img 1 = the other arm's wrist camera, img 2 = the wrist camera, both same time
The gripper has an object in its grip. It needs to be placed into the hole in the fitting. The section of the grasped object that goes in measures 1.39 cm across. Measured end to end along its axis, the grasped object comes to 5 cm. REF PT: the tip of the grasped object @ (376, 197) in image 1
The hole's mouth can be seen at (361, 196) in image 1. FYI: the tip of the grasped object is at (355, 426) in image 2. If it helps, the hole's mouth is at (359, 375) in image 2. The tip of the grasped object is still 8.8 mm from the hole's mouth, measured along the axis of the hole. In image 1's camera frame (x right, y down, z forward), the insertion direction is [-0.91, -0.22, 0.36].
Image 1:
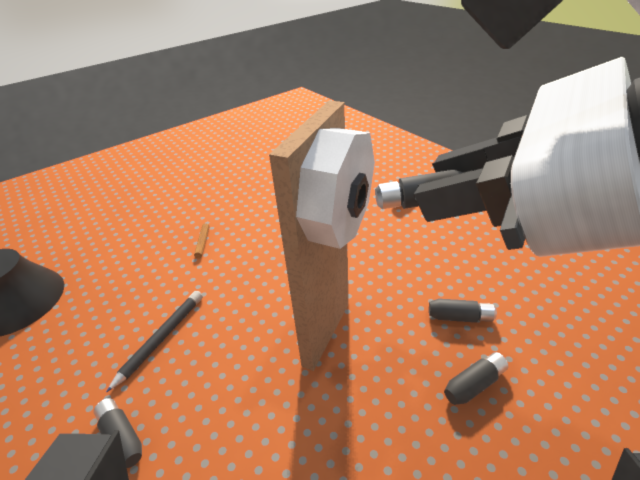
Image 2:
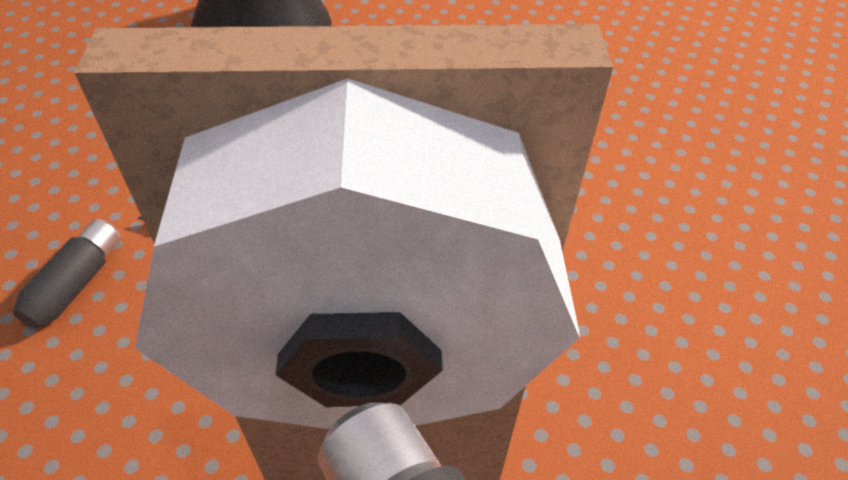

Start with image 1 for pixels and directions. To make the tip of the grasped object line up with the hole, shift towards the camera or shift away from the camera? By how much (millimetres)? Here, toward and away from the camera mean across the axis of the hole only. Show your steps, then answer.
Image 1: tip at (376, 197), hole at (361, 196)
Image 2: tip at (355, 426), hole at (359, 375)
Let g be the gap along the axis, d the offset away from image 1's camera, and s the offset downward in image 1
s ≈ -0.9 mm
In image 1 it looks 8.2 mm out along the axis: 0.96 g + 0.28 d = 8.2
In image 2 it looks -0.3 mm across the axis (right is positive): 0.86 d - 0.51 s = -0.3
Solving: g = 8.8 mm, d = -0.9 mm
Answer: 0.9 mm away
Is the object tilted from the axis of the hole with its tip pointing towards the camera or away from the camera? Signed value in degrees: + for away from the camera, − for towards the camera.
-23
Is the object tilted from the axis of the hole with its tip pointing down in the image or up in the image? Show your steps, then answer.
Tip at (376, 197)
20 mm back along its center line: (412, 191)
If it were straight, that would be at (412, 204)
The difference has a component of 12.7 px up in the image
At about 1.86 px/mm, that's 12.7 / 1.86 = 6.8 mm
Its back end leans asin(6.8 / 20) = 20° that way, so its tip points down in the image
Answer: Down
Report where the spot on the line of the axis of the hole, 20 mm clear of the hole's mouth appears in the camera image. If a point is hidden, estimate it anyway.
(396, 203)
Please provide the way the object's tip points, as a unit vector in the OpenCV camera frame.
[-0.99, 0.15, 0.01]
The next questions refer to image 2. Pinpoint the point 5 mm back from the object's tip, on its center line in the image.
(372, 454)
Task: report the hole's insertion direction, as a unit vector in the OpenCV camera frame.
[-0.04, -0.77, 0.64]
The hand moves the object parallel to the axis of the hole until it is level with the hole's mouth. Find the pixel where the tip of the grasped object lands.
(357, 371)
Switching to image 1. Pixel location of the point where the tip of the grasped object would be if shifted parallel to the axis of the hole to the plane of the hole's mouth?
(361, 194)
